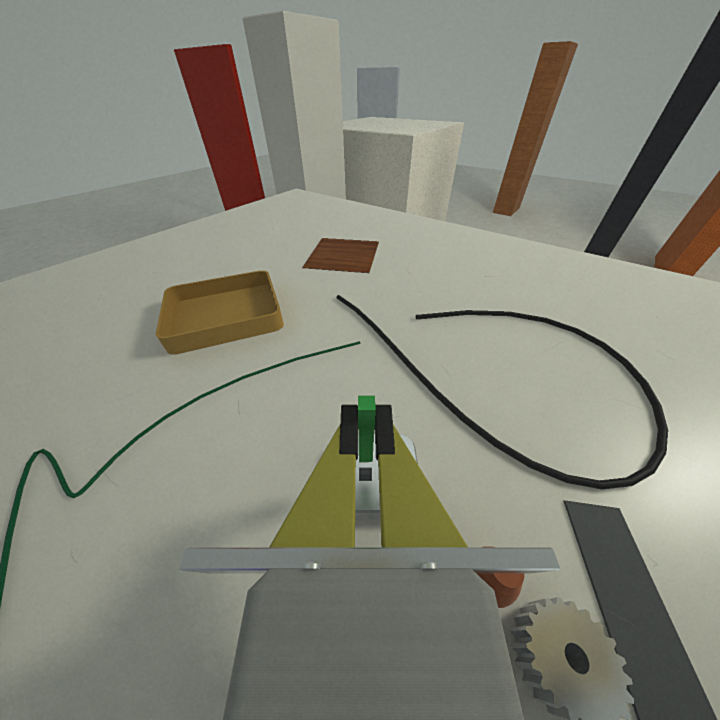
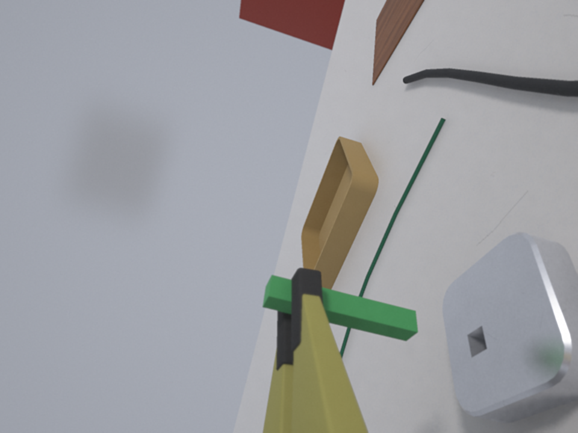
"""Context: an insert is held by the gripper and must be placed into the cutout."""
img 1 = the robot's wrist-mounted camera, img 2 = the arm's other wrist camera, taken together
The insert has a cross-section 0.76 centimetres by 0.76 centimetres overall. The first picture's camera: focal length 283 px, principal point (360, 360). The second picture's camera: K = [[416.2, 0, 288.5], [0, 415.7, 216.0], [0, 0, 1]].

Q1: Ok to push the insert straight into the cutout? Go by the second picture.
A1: Yes. It's lined up and straight, so guide it straight in.

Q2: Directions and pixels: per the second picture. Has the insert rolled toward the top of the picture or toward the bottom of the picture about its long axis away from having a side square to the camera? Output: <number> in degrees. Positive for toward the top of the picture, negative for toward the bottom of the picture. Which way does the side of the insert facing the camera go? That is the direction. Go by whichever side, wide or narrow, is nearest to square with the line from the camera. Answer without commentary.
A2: 31

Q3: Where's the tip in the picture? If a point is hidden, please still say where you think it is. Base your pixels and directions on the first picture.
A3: (365, 455)

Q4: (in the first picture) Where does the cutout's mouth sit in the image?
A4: (365, 474)

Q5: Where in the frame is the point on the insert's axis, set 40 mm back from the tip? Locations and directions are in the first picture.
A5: (366, 415)

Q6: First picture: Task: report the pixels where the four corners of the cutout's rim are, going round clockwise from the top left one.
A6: (358, 467), (371, 467), (372, 480), (358, 480)

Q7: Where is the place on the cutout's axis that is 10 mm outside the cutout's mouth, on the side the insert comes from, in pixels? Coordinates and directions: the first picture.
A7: (365, 467)

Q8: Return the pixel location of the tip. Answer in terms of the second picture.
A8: (411, 326)

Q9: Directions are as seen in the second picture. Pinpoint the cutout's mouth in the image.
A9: (476, 341)

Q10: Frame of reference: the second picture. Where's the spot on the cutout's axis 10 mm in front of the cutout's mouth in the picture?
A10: (450, 335)

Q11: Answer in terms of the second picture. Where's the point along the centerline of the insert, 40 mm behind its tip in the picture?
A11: (296, 298)

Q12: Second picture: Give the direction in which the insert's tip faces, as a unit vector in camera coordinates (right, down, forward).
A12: [0.95, 0.26, 0.16]

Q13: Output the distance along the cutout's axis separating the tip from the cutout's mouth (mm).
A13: 25 mm

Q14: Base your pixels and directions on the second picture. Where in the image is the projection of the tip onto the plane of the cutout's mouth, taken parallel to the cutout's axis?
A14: (476, 341)

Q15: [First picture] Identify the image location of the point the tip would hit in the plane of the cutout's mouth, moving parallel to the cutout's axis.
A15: (365, 474)
